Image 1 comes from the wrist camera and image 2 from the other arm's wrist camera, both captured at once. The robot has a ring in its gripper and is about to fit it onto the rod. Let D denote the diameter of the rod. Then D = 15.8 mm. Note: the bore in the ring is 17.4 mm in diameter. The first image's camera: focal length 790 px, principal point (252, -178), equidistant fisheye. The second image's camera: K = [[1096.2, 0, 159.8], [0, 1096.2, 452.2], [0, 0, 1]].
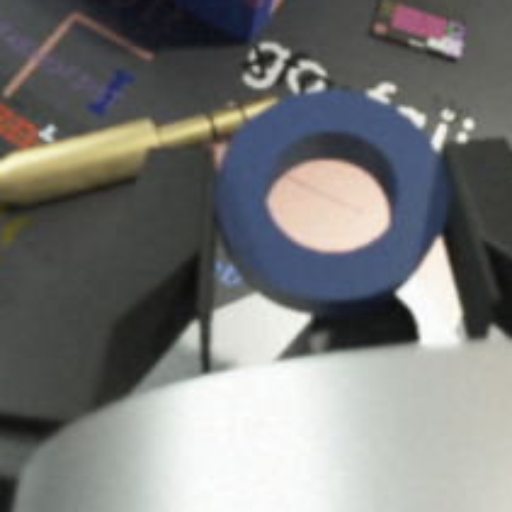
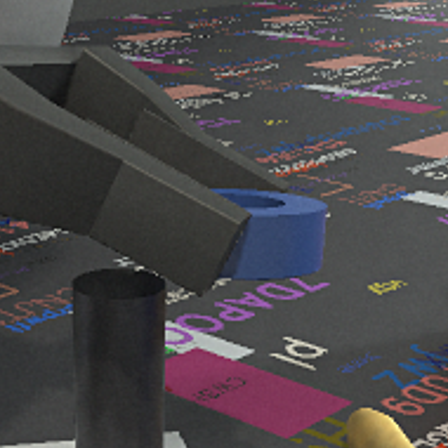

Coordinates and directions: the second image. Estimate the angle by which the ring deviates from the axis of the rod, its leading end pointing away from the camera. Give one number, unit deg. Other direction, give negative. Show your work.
If it were straight, the ring would be seen about 72° from end-on
It's seen about 79° from end-on
Its tail end leans 79 - 72 = 7° away from the camera, so its leading end points towards the camera
Answer: -7
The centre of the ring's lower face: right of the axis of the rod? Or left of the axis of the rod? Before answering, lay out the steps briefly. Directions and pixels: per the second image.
Leading end at (228, 261), rod at (118, 283)
Gap along the axis ≈ 3.8 mm
Pushed straight on, it lands at (227, 283)
Its miss has a component of 108.4 px right
Scale that way ≈ 5.98 px/mm
Offset = 108.4 / 5.98 = 18.1 mm
Answer: right
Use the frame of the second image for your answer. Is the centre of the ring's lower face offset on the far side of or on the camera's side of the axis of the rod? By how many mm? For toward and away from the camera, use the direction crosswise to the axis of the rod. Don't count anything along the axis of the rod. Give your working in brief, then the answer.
The second image: leading end at (228, 261), rod at (118, 283)
The first image: leading end at (327, 214), rod at (366, 335)
Let g be the gap along the axis, d the offset away from the second image's camera, and s the offset to the right in the second image
s ≈ 18.1 mm
In the second image it looks 3.7 mm out along the axis: 0.95 g + 0.33 d - 0.02 s = 3.7
In the first image it looks 7.4 mm out along the axis: 0.33 g - 0.86 d + 0.4 s = 7.4
Solving: g = 3.8 mm, d = 1.3 mm
Answer: far side, 1.3 mm
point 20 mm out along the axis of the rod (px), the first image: (409, 298)
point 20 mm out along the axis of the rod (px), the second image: (118, 162)
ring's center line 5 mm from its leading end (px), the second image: (230, 231)
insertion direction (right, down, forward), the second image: [-0.01, 0.88, 0.47]
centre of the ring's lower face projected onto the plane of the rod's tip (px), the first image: (321, 224)
